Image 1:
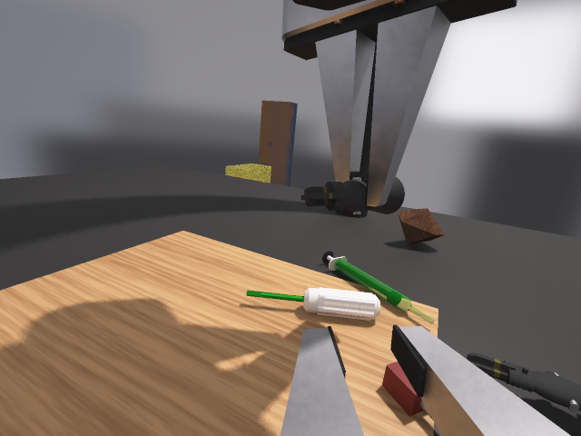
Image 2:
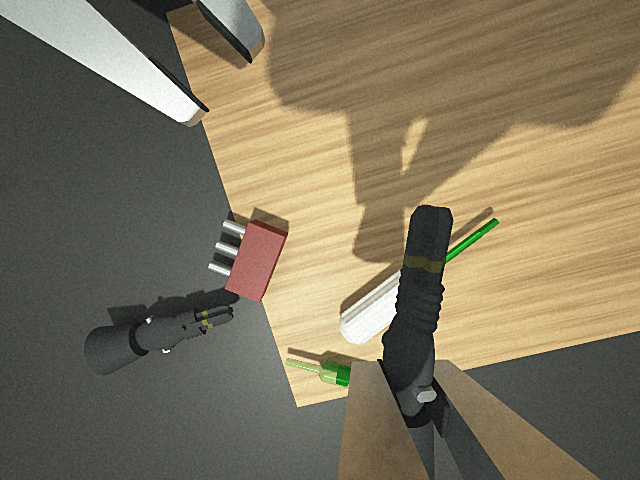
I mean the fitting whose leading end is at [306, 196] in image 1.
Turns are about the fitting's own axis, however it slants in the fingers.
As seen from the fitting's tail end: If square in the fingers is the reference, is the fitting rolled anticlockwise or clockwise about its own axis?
clockwise
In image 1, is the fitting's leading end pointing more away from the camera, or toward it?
toward
